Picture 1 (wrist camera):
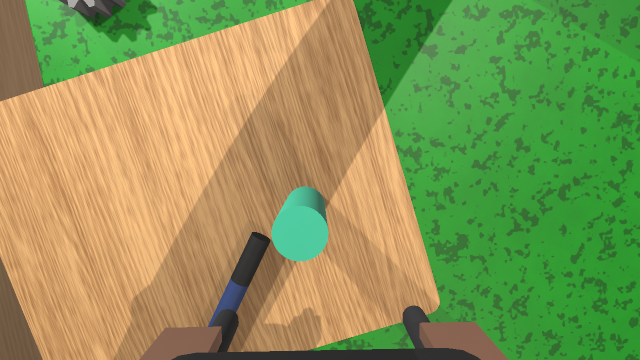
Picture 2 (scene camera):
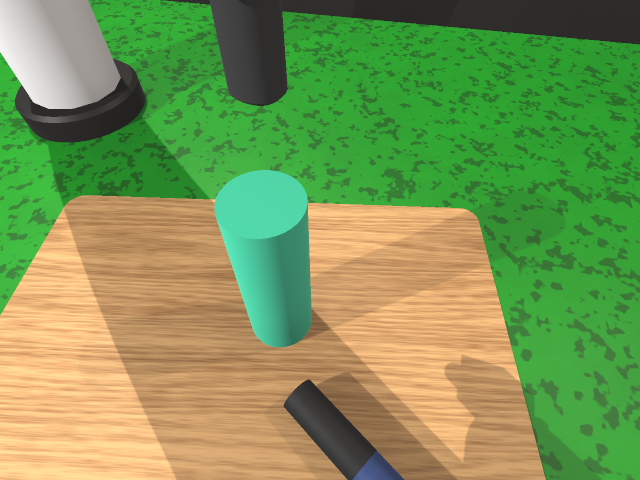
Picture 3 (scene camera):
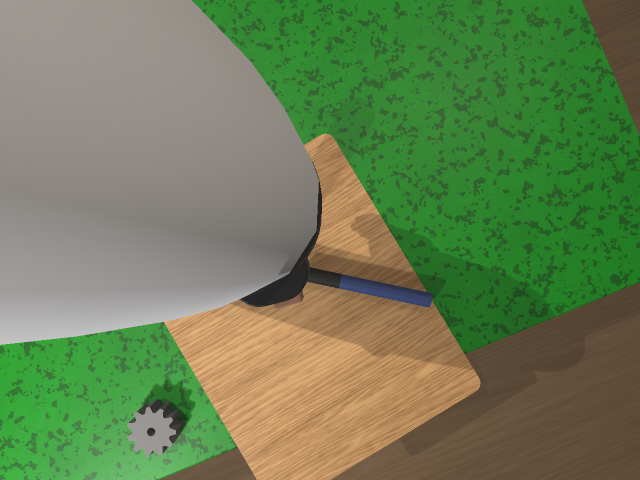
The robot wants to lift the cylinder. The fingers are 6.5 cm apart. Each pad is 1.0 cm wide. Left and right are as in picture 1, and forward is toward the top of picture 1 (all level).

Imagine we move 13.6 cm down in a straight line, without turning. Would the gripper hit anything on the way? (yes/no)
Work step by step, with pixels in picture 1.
Path of the gripper's tip: [320, 318] to [319, 234]
Height above the table: 15.2 cm to 1.6 cm
After 11.0 cm, the body of the gripper hits the cylinder at [323, 249].
Answer: yes
